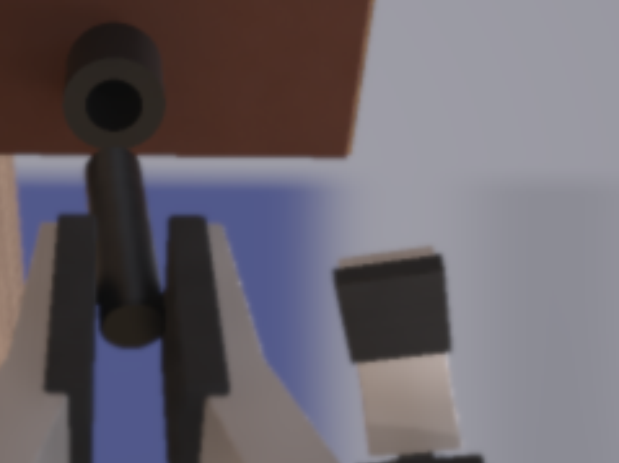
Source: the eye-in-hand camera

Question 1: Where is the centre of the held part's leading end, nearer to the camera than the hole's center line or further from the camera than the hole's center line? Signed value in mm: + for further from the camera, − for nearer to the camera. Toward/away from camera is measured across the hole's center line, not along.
-2
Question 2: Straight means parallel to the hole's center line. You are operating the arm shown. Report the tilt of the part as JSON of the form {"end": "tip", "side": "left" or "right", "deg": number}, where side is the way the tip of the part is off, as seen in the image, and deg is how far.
{"end": "tip", "side": "left", "deg": 4}
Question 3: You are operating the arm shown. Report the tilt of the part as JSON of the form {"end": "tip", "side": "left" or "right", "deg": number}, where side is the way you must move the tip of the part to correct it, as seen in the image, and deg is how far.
{"end": "tip", "side": "right", "deg": 4}
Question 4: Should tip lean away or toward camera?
away
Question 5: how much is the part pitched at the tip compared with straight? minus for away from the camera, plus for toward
+5°
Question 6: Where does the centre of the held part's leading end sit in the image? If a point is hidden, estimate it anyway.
(112, 169)
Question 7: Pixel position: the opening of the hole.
(114, 105)
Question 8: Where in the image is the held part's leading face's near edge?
(112, 148)
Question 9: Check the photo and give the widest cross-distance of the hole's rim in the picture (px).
58
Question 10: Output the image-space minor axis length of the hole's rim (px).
52
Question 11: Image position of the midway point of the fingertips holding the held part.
(129, 288)
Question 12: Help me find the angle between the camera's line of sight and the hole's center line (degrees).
26
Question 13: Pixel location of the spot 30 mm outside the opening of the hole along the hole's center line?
(114, 201)
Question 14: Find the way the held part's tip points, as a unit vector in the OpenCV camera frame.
[-0.06, -0.62, 0.78]
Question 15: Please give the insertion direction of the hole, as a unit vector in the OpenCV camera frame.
[0.01, -0.54, 0.84]
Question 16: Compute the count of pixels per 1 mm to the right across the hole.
6.2
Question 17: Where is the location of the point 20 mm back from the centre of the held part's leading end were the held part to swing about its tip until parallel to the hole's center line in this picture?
(112, 246)
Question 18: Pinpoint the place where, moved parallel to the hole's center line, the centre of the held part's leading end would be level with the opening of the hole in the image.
(112, 96)
